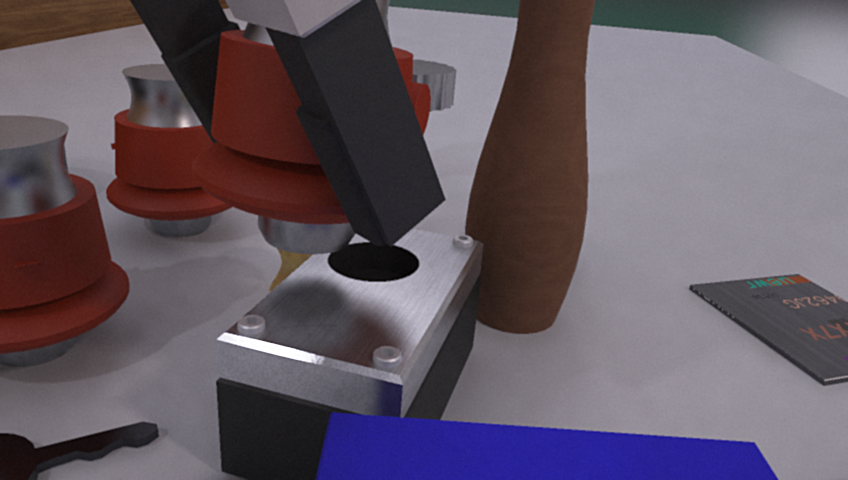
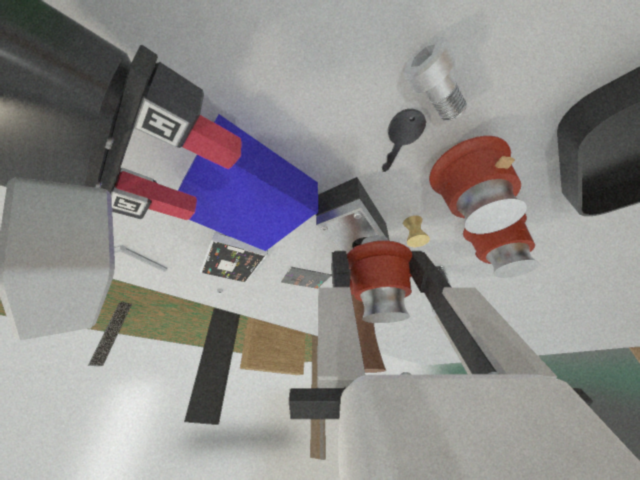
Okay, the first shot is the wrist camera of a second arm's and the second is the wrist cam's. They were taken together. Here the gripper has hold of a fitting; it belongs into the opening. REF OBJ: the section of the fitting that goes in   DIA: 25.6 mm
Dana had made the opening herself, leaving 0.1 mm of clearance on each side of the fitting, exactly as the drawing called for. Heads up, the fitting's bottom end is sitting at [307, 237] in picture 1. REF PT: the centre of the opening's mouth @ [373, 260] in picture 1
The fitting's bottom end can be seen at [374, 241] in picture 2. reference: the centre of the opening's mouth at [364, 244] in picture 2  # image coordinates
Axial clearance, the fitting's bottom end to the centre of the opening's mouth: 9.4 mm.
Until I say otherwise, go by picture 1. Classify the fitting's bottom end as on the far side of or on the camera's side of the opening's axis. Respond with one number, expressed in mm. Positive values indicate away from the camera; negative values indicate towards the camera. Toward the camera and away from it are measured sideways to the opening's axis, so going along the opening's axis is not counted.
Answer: -6.3
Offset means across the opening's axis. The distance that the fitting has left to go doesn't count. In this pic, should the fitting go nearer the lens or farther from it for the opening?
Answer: Farther
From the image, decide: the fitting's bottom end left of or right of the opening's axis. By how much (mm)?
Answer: Left, 18.1 mm
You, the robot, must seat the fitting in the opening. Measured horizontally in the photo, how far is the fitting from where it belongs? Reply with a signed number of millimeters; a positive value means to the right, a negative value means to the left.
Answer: -18.1 mm
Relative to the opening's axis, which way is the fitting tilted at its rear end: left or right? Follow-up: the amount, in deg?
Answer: Right, 3 degrees
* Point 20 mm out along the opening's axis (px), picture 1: [377, 193]
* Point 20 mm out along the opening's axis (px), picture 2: [367, 261]
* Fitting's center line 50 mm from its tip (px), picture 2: [382, 295]
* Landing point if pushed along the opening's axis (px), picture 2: [373, 233]
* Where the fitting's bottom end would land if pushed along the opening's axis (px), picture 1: [307, 269]
